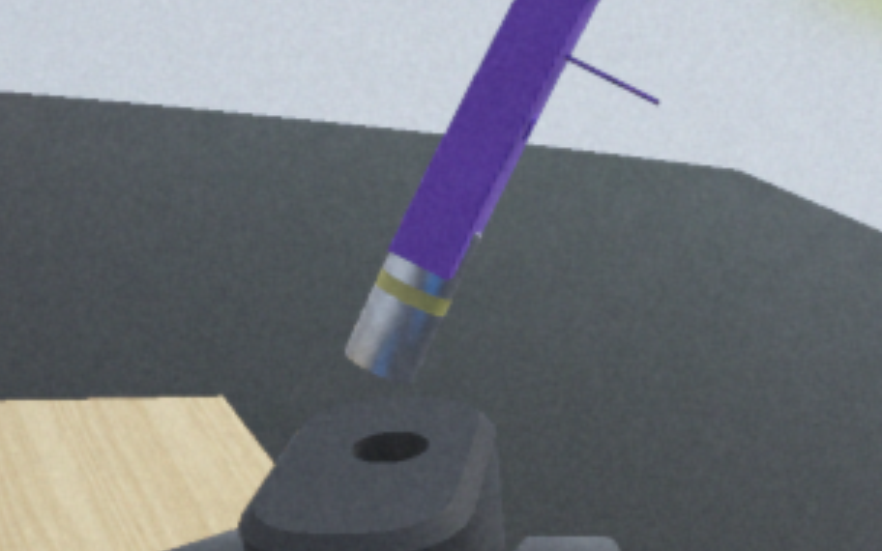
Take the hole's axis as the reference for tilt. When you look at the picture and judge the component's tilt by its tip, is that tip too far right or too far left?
The tip is too far left.

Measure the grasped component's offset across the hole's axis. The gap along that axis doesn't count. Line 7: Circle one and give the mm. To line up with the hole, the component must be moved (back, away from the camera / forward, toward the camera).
Back, away from the camera, 4 mm

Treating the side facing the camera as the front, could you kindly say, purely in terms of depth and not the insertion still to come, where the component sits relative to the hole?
In front of it

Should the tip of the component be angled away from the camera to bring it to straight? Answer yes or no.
yes

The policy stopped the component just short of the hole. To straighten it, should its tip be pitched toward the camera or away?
Its tip should be pitched away from the camera.
